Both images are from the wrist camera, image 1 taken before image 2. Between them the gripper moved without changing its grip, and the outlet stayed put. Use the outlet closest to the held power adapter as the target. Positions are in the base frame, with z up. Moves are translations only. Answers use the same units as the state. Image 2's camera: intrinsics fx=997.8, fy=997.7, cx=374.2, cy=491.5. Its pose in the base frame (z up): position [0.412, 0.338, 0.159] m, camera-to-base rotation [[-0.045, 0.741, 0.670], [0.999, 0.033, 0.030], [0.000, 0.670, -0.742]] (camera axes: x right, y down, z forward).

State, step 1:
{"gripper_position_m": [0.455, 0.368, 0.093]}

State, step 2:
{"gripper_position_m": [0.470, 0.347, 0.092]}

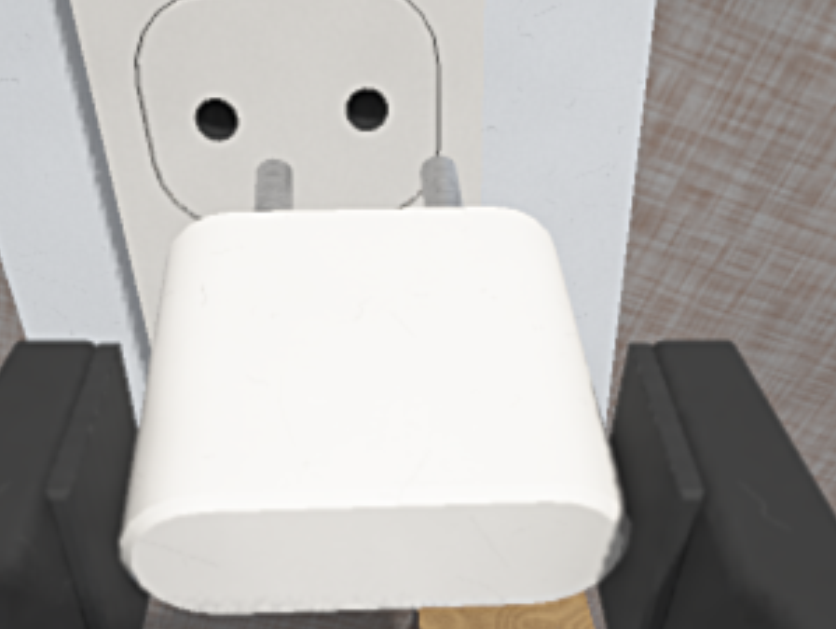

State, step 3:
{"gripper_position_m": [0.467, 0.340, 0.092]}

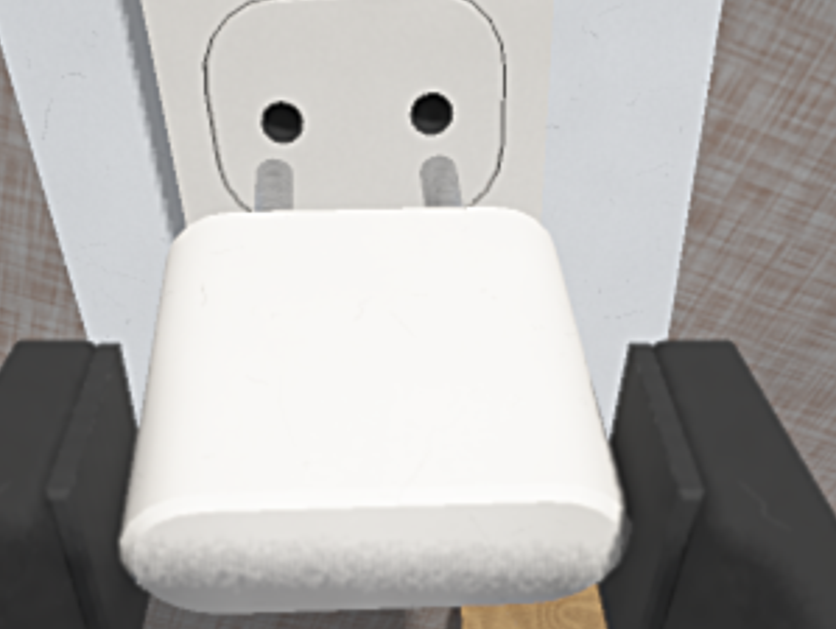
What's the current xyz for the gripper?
[0.467, 0.340, 0.092]
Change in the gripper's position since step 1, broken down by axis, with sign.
[0.012, -0.028, -0.001]
